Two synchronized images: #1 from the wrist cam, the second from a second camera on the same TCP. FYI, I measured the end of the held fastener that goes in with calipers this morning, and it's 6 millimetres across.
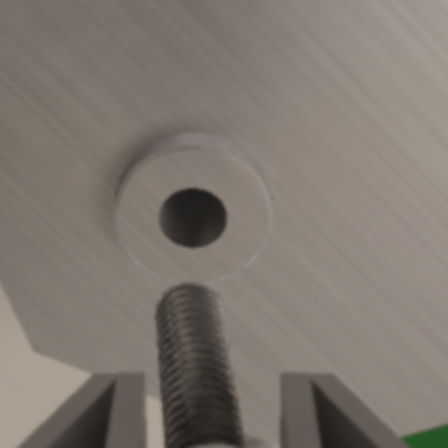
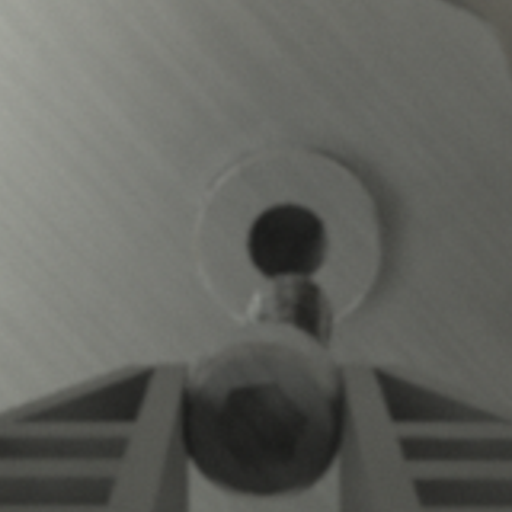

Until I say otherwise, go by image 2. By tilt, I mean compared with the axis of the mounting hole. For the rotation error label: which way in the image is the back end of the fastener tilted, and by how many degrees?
Left, 5.0°
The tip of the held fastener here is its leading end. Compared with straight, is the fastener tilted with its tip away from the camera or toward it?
It's tilted with its tip away from the camera.
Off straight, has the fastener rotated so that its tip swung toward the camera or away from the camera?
Away from the camera
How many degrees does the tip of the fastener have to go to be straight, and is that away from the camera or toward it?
3.9°, toward the camera
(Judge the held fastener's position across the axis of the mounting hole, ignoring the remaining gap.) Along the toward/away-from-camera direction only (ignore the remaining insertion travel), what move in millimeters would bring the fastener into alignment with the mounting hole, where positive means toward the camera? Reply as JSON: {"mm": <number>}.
{"mm": 0.8}
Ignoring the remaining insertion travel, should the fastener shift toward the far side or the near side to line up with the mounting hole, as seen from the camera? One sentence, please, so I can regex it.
It should shift toward the near side.
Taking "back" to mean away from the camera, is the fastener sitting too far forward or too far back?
too far back
